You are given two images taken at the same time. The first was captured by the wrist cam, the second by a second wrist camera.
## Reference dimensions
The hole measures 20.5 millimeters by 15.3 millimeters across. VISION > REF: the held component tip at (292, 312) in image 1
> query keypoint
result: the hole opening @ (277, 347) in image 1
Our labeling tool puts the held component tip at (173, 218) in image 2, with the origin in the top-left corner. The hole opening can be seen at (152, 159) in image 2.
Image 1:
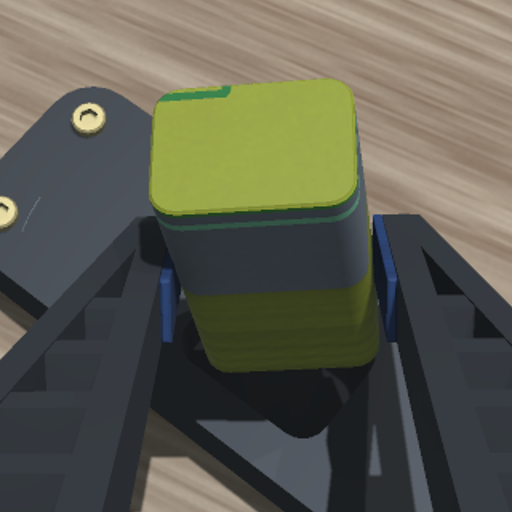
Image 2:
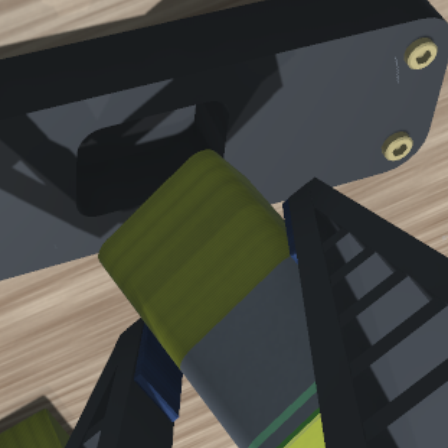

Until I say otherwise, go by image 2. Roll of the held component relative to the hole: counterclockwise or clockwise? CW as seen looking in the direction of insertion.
Counterclockwise
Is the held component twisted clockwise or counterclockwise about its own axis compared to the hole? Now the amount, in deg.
38 deg counterclockwise
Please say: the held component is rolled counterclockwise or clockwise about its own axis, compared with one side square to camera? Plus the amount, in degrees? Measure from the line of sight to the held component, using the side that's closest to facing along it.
9 deg counterclockwise
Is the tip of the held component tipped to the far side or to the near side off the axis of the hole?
Near side
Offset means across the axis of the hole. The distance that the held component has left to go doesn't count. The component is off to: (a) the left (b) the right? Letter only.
a
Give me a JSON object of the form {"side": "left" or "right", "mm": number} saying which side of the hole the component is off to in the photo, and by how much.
{"side": "left", "mm": 1.4}
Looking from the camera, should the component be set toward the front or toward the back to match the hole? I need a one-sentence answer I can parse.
It should be set toward the front.
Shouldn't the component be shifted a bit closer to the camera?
Yes
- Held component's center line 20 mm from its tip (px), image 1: (271, 224)
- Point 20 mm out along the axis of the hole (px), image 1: (276, 281)
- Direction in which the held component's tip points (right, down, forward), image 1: [0.15, 0.54, 0.83]
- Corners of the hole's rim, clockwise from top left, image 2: (77, 134), (231, 95), (220, 183), (75, 222)
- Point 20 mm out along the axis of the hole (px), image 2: (220, 272)
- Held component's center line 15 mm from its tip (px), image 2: (242, 301)
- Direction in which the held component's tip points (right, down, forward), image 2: [-0.53, -0.63, 0.57]
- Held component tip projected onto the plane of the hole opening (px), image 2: (146, 171)
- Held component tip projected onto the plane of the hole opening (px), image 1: (292, 340)
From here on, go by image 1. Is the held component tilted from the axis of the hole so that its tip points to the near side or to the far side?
Near side
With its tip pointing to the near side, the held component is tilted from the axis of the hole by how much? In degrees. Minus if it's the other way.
5
